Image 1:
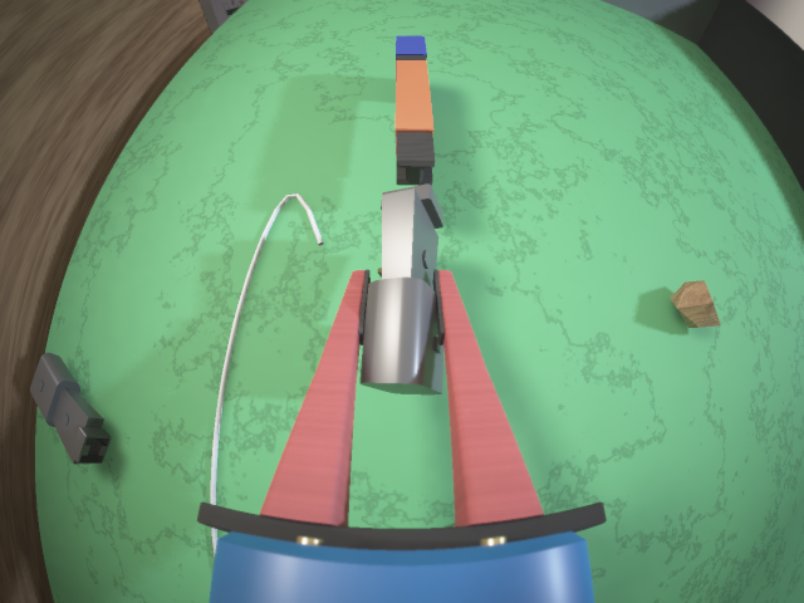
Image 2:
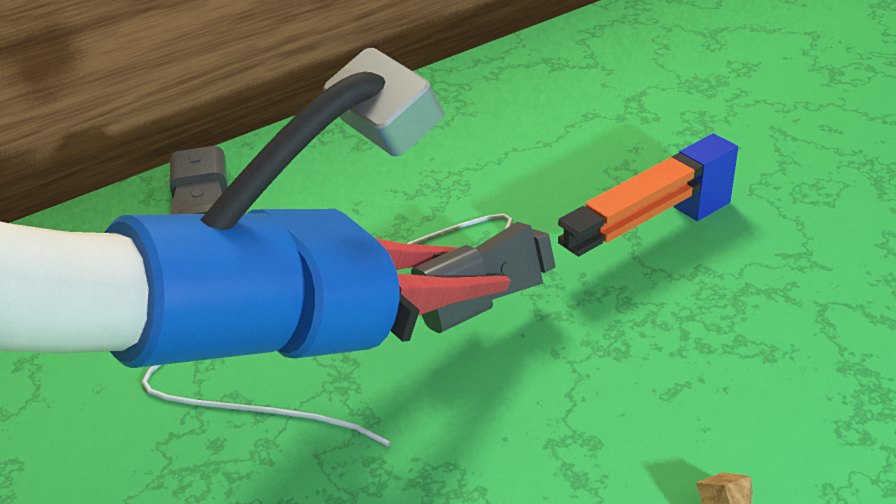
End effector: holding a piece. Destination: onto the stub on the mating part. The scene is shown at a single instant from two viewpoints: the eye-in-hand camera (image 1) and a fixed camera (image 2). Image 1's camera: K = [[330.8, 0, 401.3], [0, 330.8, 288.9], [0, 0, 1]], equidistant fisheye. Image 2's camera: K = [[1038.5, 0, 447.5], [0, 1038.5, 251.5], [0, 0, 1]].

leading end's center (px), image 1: (413, 202)
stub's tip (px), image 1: (415, 176)
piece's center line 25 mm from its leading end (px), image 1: (411, 249)
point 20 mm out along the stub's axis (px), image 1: (415, 207)
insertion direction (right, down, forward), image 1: [0.00, -0.93, 0.37]
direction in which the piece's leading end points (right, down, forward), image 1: [0.05, -0.92, 0.39]
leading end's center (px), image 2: (541, 247)
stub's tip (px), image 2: (566, 239)
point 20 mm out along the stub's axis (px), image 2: (541, 252)
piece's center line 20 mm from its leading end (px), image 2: (515, 259)
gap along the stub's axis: 19 mm
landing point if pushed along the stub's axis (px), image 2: (564, 234)
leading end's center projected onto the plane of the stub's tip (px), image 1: (412, 172)
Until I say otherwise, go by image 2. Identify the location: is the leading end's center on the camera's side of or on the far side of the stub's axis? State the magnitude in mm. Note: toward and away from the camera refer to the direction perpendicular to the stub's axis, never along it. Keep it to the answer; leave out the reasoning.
1 mm to the camera's side
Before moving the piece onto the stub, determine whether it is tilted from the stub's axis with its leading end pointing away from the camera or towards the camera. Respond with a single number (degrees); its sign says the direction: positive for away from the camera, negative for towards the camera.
-1
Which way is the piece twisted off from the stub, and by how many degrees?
Counterclockwise, 20°
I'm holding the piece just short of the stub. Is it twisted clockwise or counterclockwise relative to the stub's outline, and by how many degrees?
Counterclockwise, 20 degrees.
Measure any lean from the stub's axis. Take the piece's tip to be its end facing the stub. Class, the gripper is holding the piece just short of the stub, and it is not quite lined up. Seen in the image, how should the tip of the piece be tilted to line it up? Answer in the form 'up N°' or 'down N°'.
up 3°
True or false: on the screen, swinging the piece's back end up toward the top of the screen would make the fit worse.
True
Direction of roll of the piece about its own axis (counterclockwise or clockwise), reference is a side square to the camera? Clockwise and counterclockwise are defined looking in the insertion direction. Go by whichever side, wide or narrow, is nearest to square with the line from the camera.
clockwise
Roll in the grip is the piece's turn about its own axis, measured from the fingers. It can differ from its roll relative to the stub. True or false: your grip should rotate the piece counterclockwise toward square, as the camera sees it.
False
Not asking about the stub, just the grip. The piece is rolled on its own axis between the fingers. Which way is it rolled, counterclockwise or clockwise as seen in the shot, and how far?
Counterclockwise, 20°
